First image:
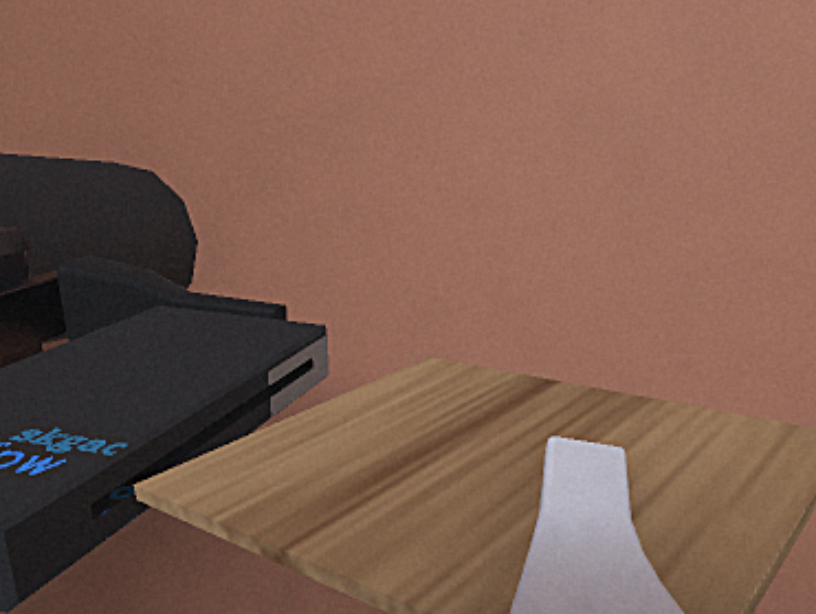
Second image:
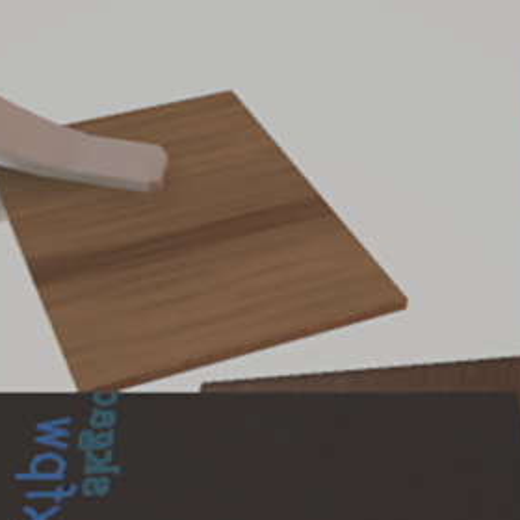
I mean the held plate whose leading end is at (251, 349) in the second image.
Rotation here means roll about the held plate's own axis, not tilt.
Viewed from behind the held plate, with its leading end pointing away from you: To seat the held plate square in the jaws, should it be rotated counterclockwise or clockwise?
Clockwise
